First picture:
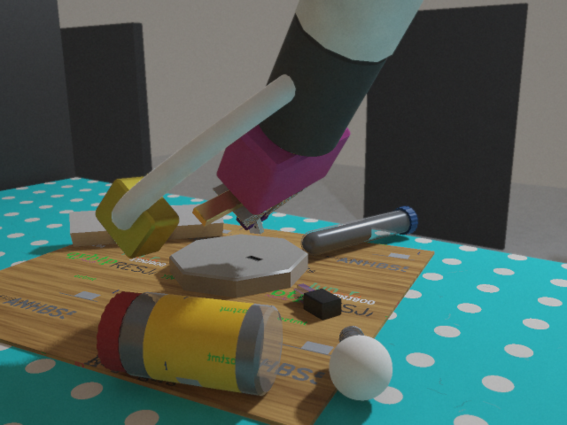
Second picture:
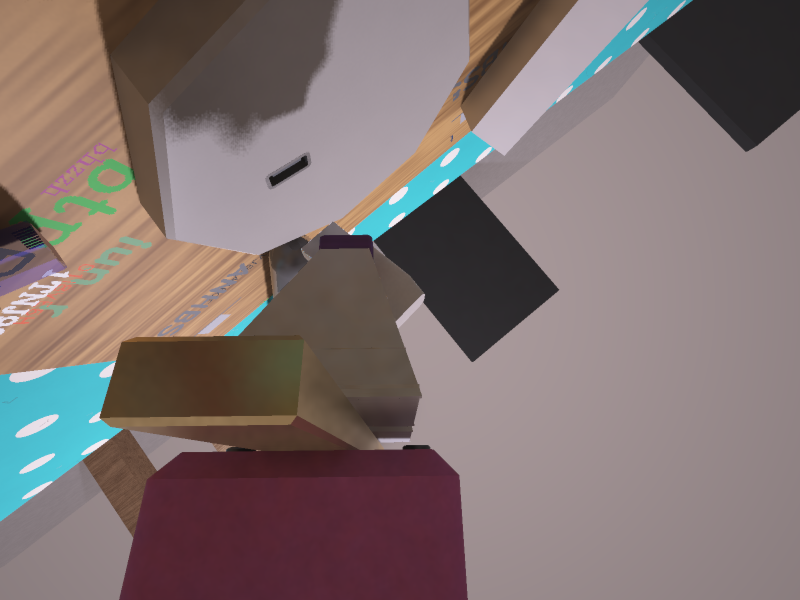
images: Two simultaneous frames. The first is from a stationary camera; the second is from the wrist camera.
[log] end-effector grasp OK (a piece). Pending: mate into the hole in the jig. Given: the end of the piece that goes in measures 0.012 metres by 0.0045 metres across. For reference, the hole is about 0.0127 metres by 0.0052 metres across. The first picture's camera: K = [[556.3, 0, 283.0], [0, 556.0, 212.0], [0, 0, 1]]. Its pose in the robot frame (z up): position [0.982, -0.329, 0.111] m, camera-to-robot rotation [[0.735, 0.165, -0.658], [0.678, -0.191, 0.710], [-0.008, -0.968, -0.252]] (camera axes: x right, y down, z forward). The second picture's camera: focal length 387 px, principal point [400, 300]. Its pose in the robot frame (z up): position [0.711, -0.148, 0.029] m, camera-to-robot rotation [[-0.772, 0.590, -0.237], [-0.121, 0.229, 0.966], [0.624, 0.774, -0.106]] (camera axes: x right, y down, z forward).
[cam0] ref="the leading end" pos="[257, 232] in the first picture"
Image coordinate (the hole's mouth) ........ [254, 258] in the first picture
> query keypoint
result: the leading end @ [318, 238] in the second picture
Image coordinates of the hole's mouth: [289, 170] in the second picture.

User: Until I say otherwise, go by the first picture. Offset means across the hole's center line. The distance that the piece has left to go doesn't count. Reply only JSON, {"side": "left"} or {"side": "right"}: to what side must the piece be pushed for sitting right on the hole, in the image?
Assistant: {"side": "left"}
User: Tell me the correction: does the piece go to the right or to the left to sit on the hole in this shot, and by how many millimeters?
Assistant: To the left, 3 millimeters
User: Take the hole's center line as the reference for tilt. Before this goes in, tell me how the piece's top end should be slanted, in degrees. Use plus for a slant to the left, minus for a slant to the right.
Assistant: -15°
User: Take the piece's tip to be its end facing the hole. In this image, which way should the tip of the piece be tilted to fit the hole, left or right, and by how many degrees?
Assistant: Left, 15 degrees
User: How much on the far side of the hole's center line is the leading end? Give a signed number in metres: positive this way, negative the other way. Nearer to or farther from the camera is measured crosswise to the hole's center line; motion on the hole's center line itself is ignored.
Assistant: -0.006
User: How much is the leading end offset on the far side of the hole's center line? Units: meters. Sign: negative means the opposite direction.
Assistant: -0.006
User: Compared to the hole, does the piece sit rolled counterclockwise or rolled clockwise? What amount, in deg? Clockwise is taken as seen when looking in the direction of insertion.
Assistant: Clockwise, 2°
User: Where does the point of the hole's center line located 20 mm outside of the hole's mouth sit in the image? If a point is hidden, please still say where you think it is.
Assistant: [253, 233]
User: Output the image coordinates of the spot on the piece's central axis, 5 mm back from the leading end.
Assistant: [255, 226]
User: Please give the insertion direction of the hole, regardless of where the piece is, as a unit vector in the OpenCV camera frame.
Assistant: [0.01, 0.97, 0.25]
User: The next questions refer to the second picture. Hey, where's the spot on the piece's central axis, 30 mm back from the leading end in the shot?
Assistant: [399, 306]
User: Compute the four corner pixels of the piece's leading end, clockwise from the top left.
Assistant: [299, 248], [333, 220], [335, 230], [303, 257]
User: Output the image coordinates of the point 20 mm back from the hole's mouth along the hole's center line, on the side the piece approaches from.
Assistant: [331, 223]
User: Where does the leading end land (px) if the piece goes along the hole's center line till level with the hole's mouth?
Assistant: [269, 177]
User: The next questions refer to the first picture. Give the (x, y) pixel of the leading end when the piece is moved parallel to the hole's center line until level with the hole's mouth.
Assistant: [257, 260]
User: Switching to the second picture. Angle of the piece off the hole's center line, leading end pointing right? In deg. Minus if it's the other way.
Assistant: -11
